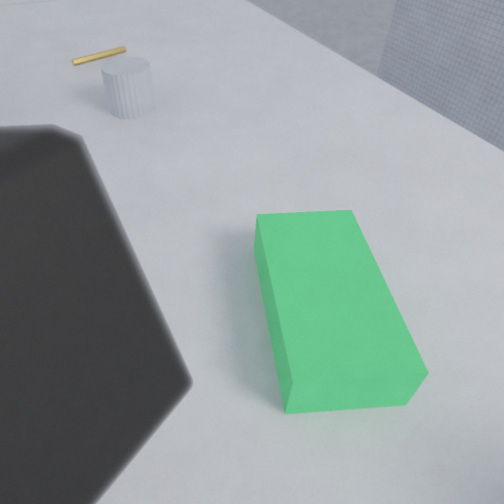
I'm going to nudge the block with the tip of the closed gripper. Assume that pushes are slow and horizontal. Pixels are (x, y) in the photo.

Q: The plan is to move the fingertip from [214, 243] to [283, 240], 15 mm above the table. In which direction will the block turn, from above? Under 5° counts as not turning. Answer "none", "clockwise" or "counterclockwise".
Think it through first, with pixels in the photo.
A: In the photo, it goes mostly right.
The center of mass is at [322, 298]. Projected to the push's height, it's at [324, 292].
The push's line passes above the center of mass.
Pushing right, above the center of mass, turns it clockwise.
Answer: clockwise
